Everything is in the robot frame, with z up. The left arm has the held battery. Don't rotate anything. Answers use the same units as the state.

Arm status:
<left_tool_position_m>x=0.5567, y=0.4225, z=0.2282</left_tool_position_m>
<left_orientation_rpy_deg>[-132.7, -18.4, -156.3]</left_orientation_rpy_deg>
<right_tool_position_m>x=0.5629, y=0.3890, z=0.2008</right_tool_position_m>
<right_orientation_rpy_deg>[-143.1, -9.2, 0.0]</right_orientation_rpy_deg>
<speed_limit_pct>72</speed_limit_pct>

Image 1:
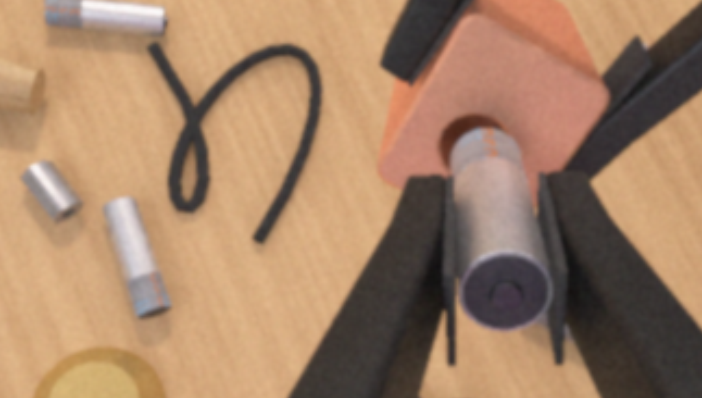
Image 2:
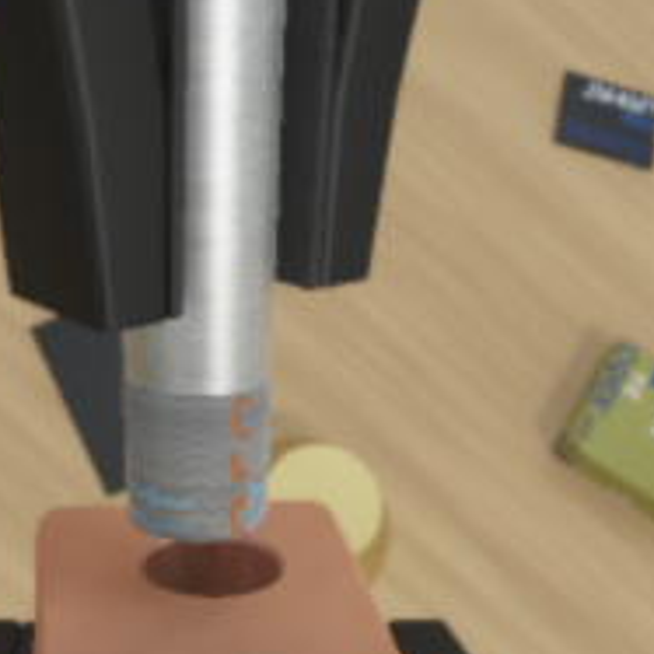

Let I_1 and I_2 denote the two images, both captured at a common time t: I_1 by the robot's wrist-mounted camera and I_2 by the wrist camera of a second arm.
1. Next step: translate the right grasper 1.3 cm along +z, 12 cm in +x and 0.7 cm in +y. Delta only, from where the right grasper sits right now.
x=0.1200, y=0.0070, z=0.0130

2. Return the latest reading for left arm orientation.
[-132.7, -18.4, -156.3]
